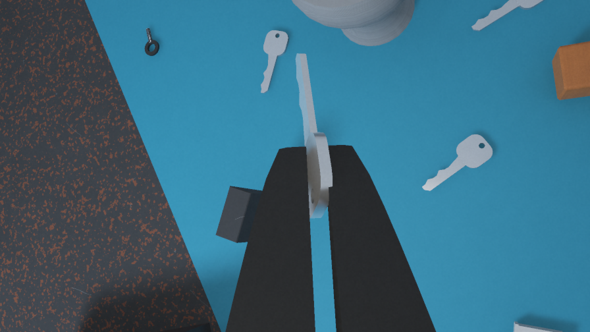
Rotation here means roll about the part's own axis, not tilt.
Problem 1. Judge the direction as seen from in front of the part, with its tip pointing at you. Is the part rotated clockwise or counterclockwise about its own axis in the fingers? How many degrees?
Counterclockwise, 12 degrees
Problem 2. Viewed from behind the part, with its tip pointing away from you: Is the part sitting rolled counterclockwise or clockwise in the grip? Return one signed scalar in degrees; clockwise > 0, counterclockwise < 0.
+12
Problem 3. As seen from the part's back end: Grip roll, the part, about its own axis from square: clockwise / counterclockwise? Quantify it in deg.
Clockwise, 12 degrees
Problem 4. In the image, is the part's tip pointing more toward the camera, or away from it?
Away
